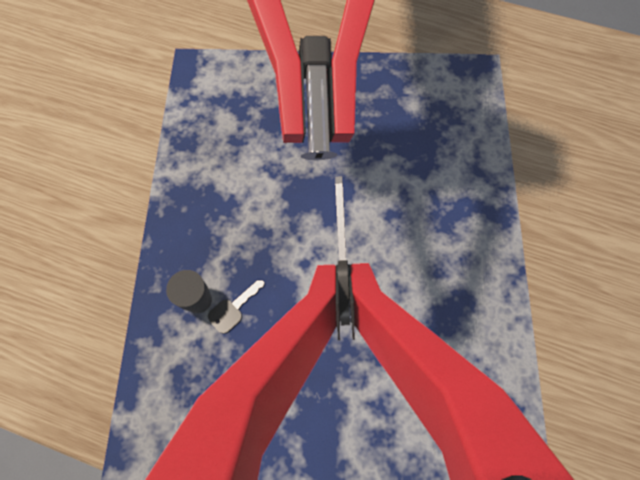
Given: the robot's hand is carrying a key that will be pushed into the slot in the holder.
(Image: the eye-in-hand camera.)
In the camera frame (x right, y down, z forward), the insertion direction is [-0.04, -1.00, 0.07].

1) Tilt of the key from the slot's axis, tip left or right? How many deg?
left, 0.3°
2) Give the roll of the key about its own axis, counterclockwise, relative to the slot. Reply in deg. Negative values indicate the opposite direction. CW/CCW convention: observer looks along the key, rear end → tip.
10.0
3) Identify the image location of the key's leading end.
(338, 177)
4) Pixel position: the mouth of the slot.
(319, 155)
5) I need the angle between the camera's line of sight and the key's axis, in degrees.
78.7°
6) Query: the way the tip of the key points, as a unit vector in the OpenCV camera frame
[-0.05, -1.00, 0.07]
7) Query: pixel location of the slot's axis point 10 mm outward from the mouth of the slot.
(320, 183)
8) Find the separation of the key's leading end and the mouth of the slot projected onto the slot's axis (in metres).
0.008 m
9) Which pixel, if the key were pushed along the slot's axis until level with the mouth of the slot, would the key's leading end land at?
(337, 155)
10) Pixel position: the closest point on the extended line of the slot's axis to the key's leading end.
(319, 177)
